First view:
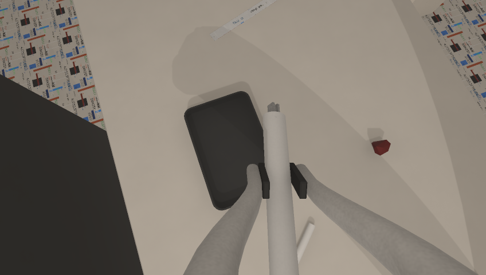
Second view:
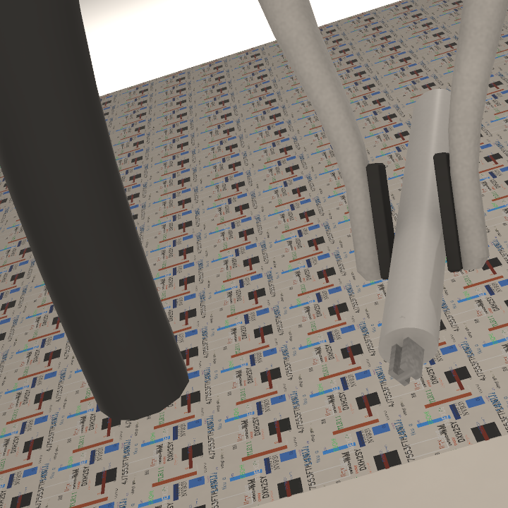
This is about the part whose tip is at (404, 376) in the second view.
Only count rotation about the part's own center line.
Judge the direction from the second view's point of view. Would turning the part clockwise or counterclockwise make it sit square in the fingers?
Clockwise
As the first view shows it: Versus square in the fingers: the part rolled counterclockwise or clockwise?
Clockwise
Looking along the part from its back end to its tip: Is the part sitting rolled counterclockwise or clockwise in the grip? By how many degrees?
Clockwise, 31°
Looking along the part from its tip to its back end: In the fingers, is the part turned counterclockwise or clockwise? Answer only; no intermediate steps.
Counterclockwise
